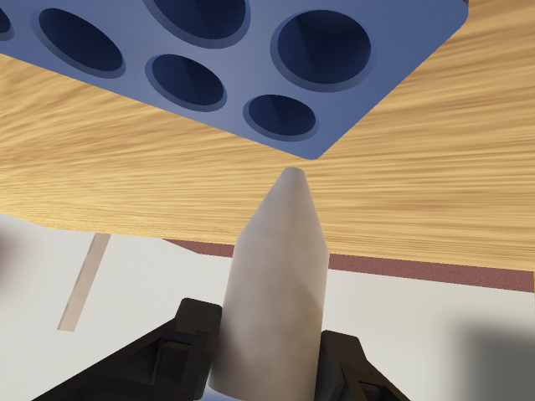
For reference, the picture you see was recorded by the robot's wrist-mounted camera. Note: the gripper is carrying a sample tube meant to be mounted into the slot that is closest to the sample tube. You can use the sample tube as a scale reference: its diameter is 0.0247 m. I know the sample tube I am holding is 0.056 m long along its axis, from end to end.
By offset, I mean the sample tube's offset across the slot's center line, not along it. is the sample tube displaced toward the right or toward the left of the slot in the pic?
toward the left

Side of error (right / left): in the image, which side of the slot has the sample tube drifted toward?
Left

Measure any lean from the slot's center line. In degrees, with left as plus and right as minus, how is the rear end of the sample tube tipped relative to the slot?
-3°

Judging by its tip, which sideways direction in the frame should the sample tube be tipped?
Right

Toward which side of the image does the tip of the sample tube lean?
Left

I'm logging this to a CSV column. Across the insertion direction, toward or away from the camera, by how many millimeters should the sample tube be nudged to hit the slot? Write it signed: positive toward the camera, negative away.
5

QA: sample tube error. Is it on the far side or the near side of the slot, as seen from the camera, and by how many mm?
Far side, 5 mm
